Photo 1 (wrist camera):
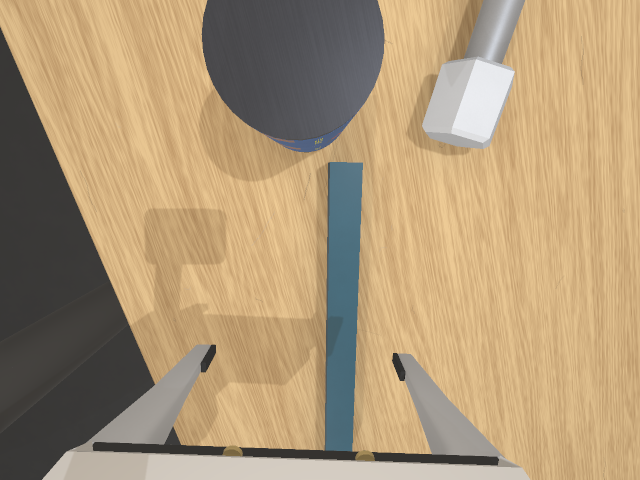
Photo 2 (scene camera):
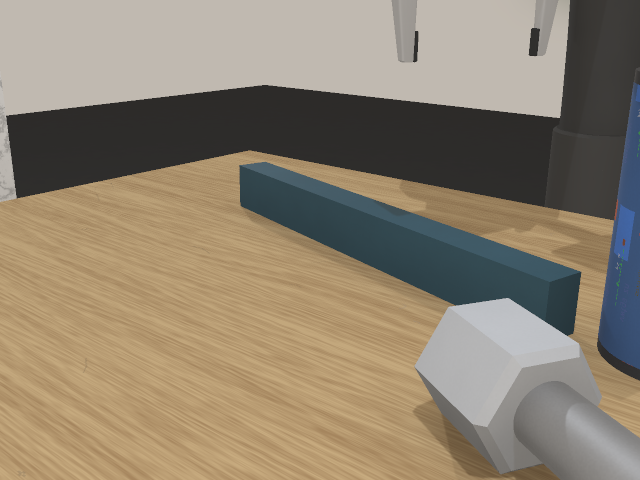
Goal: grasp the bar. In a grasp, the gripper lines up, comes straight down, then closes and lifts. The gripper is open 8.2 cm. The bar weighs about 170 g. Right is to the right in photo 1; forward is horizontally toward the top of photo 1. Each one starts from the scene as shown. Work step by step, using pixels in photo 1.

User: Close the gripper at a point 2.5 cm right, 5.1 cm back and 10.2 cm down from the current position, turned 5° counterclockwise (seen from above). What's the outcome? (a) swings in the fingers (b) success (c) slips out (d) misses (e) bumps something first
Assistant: Open fingertips: (290, 337) and (390, 334)
Their height above the table: 1.6 cm
Way in: clear.
The fingers overlap it by 1.5 cm from their tips.
Width at the pads: 2.2 cm
Once gripped, the pads press on it head-on.
Weight: about 170 g
Center of mass: (340, 336), 0.2 cm horizontally from the middle of where it's gripped
The pads can hold that.
Answer: b

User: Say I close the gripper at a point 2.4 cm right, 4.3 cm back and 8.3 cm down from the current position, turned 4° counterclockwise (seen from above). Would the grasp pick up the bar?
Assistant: Open fingertips: (286, 341) and (394, 339)
Their height above the table: 3.5 cm
Way in: clear.
Between the pads: nothing. They close 0.4 cm short of it.
Answer: No.

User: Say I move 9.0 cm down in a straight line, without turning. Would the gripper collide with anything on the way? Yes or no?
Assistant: Path of the gripper's tip: (304, 352) to (308, 282)
Height above the table: 11.9 cm to 2.8 cm
Nothing is in the way.
Answer: No

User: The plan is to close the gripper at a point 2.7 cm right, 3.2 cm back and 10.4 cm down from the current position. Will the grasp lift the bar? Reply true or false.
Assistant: Open fingertips: (292, 310) and (392, 315)
Their height above the table: 1.4 cm
Way in: clear.
The fingers overlap it by 1.7 cm from their tips.
Width at the pads: 2.2 cm
Once gripped, the pads press on it head-on.
Weight: about 170 g
Center of mass: (340, 336), 2.0 cm horizontally from the middle of where it's gripped
The pads can hold that.
Answer: true

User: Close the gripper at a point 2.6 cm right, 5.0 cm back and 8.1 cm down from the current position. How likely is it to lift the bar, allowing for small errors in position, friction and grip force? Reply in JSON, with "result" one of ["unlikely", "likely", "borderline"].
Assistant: Open fingertips: (289, 347) and (397, 352)
Their height above the table: 3.7 cm
Way in: clear.
Between the pads: nothing. They close 0.6 cm short of it.
Answer: {"result": "unlikely"}

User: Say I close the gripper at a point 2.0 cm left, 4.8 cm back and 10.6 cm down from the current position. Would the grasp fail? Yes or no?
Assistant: Open fingertips: (236, 327) and (335, 332)
Their height above the table: 1.2 cm
Way in: a finger hits the bar at (339, 342).
Answer: Yes

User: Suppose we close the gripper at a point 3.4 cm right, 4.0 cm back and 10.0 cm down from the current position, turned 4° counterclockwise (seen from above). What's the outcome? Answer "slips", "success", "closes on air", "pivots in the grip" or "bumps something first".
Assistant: Open fingertips: (300, 326) and (402, 324)
Their height above the table: 1.9 cm
Way in: clear.
The fingers overlap it by 1.2 cm from their tips.
Width at the pads: 2.2 cm
Once gripped, the pads press on it head-on.
Weight: about 170 g
Center of mass: (340, 336), 1.2 cm horizontally from the middle of where it's gripped
The pads can hold that.
Answer: success
